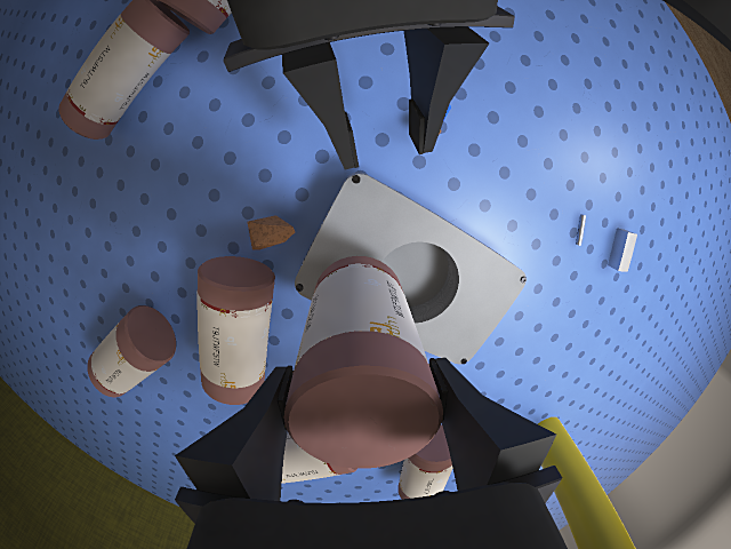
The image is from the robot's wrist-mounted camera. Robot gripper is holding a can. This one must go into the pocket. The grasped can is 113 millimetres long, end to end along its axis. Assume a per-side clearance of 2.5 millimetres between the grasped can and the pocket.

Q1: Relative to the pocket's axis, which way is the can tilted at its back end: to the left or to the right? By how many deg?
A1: 0°

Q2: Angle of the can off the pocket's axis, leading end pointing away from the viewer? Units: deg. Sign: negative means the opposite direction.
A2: 0

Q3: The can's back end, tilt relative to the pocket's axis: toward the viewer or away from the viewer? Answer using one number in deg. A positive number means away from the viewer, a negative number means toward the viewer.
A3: 0
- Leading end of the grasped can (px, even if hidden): x=358, y=296
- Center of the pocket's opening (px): x=417, y=284
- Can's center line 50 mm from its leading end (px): x=360, y=337
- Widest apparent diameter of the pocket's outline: 88 px
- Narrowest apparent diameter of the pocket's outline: 79 px
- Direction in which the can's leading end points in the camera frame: [-0.04, -0.35, 0.94]
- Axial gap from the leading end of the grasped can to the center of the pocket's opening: 12.7 mm
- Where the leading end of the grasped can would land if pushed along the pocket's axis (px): x=357, y=288
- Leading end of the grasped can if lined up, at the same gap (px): x=420, y=292
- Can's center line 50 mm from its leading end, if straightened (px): x=360, y=337
